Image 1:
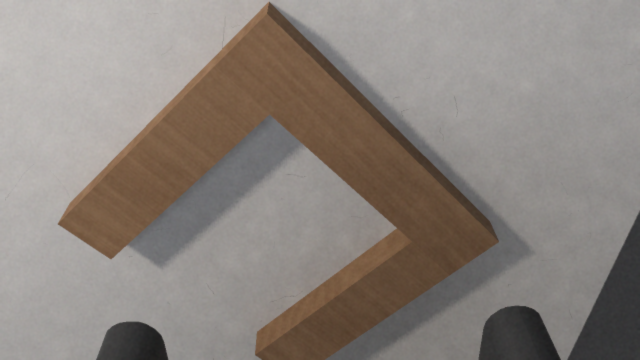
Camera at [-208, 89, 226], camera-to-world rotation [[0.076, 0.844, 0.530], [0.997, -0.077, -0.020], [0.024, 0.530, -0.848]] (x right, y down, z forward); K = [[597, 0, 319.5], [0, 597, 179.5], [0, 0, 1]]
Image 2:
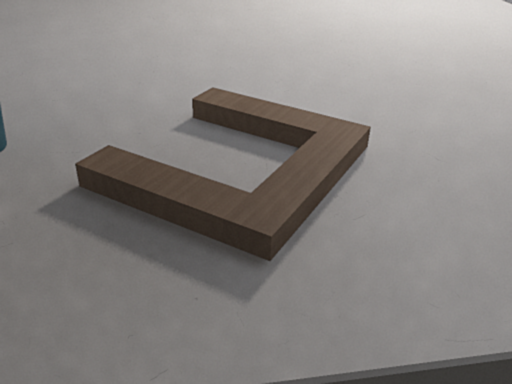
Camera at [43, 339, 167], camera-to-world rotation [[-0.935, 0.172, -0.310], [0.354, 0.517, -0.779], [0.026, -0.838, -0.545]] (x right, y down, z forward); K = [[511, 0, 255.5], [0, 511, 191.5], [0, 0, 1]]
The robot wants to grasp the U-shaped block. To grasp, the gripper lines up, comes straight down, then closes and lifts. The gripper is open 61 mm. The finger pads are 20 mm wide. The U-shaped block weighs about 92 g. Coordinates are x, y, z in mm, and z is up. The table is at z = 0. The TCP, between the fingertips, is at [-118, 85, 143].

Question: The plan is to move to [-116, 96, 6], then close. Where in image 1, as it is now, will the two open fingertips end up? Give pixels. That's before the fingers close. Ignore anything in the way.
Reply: [264, 82] and [419, 75]

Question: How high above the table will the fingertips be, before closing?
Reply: 6 mm

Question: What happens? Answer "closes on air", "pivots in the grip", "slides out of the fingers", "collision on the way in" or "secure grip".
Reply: collision on the way in

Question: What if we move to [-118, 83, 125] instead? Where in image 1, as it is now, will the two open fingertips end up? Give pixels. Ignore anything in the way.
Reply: [176, 287] and [449, 276]

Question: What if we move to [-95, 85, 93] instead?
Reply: [219, 270] and [429, 262]

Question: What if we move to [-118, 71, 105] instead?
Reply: [142, 237] and [384, 227]

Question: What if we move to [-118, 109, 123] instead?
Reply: [291, 274] and [561, 263]

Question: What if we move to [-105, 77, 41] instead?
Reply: [209, 153] and [381, 146]

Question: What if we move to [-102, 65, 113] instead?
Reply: [129, 304] and [368, 294]

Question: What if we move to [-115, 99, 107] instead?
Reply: [253, 242] and [497, 232]
